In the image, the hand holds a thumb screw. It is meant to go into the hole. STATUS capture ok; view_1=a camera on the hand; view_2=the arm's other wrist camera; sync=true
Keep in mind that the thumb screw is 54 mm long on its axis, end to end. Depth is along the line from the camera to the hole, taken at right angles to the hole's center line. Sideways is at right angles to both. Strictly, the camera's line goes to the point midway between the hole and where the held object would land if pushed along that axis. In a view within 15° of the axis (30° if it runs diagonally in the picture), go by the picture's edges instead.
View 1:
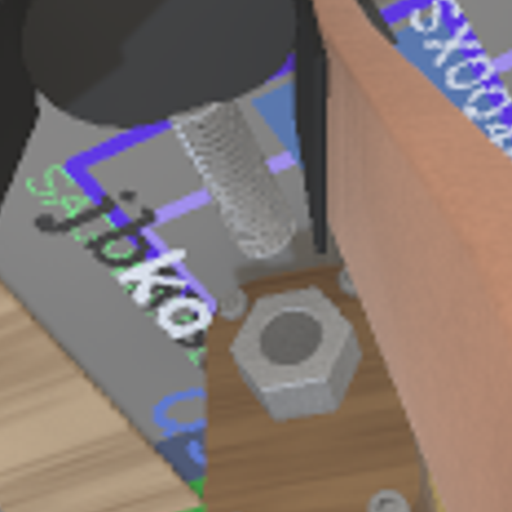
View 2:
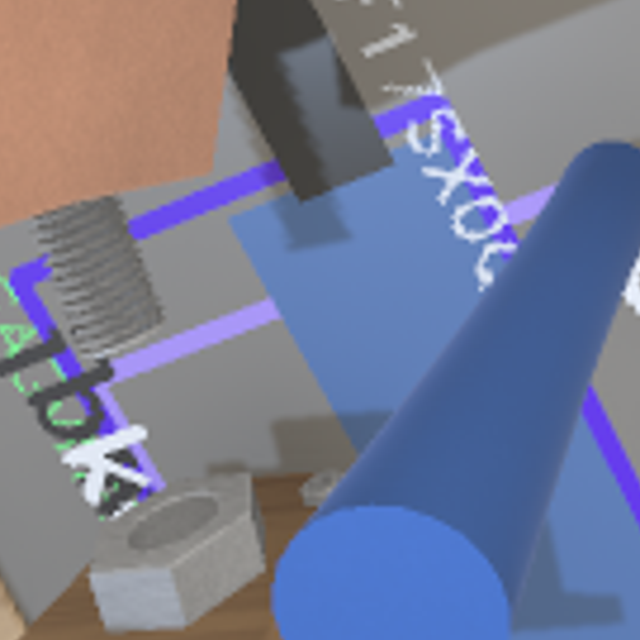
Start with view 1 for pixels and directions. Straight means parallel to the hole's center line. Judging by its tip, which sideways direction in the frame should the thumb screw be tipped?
Left

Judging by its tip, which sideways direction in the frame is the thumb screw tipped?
Right

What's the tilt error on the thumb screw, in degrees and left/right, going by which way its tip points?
6° right

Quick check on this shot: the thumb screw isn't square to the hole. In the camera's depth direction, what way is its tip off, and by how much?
Toward the camera, 2°

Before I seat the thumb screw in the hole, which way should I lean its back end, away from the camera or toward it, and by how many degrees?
Toward the camera, by 2 degrees.

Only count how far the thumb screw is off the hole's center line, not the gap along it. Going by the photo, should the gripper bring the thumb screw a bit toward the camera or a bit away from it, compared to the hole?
A bit away from the camera, 3.1 mm.

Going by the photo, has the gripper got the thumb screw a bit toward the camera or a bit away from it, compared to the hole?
A bit toward the camera, 3.1 mm.

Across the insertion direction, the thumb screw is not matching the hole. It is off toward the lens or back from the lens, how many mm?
Toward the lens, 3.1 mm.

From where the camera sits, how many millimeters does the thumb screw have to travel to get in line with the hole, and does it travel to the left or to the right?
2.2 mm, to the left

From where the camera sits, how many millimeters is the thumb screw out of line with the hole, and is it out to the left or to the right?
2.2 mm, to the right

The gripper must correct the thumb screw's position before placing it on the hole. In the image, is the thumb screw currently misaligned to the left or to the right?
To the right
